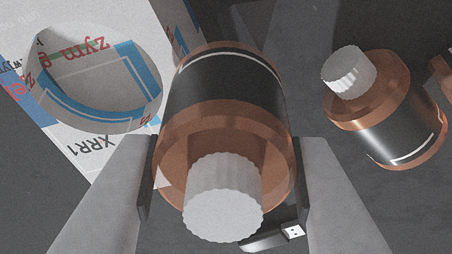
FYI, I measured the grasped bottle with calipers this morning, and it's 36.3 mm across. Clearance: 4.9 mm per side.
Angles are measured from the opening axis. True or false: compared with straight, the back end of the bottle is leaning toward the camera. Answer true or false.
true

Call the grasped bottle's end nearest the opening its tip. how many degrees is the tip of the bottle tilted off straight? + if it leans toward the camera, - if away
-5°

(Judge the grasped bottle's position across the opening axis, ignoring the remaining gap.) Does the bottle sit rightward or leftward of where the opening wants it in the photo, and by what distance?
Rightward, 43 mm

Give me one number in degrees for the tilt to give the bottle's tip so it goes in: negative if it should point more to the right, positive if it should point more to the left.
+2°

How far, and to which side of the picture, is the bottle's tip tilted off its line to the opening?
2° to the right

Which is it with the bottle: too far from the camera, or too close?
Too close to the camera, 13 mm.

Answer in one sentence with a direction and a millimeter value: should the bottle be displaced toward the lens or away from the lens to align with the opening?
It should be displaced 13 mm away from the lens.

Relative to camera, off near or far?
Near
